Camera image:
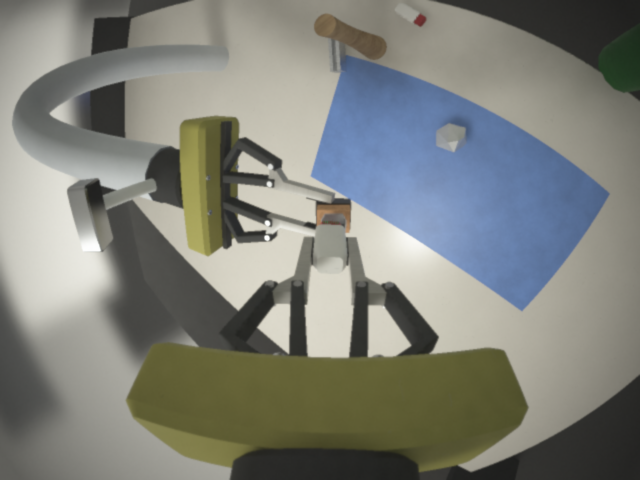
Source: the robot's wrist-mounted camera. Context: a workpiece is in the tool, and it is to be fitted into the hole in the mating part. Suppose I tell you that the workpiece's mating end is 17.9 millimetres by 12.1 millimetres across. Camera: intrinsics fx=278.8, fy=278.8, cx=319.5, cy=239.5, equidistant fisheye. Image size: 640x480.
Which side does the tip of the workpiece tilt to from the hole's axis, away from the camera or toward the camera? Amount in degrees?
Toward, 5.0°
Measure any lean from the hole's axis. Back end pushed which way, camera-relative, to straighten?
Toward the camera.
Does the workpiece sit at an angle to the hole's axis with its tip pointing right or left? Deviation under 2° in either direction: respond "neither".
neither
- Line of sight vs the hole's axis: 23.2°
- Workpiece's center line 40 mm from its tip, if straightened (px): (330, 254)
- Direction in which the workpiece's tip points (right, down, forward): [0.04, -0.53, 0.85]
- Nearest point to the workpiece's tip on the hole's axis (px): (333, 225)
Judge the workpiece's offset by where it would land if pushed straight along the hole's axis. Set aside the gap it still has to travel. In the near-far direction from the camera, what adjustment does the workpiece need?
Move it nearer the camera.
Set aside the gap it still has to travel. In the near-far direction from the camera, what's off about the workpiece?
It's too far from the camera.
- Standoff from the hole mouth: 8 mm
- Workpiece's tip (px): (330, 228)
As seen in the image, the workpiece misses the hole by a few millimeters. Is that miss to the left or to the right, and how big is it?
To the left, 3 mm
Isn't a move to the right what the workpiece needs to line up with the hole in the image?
Yes
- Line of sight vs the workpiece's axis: 29.5°
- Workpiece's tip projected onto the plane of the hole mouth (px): (330, 224)
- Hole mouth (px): (333, 221)
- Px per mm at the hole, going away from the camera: 1.2
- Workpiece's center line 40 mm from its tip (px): (329, 259)
